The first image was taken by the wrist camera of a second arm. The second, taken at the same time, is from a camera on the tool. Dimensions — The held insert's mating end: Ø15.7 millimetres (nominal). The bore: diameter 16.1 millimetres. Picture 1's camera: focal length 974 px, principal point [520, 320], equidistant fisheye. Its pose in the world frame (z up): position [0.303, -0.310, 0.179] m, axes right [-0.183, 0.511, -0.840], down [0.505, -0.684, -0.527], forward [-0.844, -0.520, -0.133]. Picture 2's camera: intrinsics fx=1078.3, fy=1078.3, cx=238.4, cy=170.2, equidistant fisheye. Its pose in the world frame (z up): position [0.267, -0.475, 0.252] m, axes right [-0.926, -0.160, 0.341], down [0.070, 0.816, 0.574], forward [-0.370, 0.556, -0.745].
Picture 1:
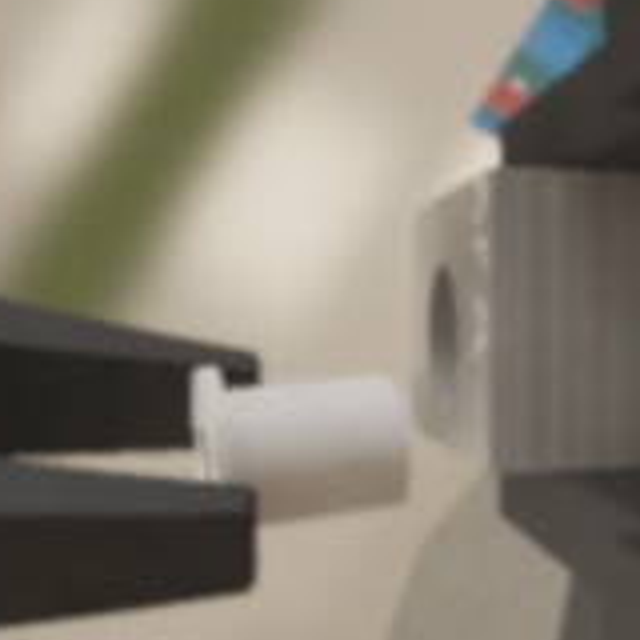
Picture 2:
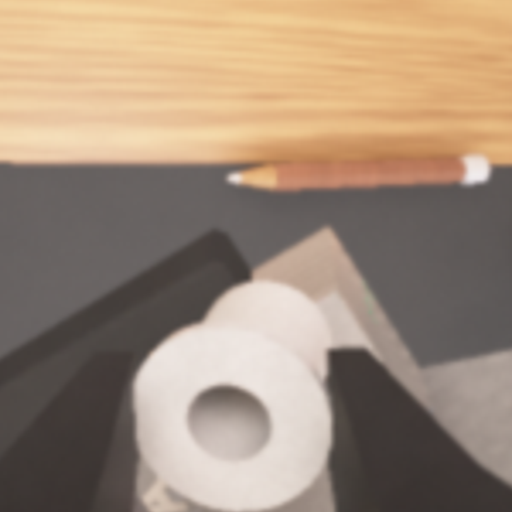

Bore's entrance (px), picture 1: [441, 336]
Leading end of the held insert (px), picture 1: [389, 442]
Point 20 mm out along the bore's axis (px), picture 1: [258, 337]
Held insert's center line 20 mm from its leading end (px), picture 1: [221, 462]
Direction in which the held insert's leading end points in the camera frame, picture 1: [0.91, -0.08, 0.42]
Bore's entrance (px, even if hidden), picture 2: [266, 434]
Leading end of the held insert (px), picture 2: [267, 342]
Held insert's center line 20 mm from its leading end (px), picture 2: [232, 416]
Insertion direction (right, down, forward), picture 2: [0.04, -0.23, 0.97]
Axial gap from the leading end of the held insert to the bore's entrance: 5 mm
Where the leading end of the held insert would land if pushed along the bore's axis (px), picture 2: [267, 328]
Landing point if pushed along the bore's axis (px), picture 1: [427, 441]

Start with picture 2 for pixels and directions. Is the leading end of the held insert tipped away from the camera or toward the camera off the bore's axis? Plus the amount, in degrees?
Toward, 1 degree

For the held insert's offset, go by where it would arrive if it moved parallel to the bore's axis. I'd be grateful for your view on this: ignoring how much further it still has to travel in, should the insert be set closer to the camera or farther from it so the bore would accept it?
farther

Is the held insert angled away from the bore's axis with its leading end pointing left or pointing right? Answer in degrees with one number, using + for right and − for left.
+9

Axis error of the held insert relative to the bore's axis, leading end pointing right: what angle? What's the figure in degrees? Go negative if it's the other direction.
+9
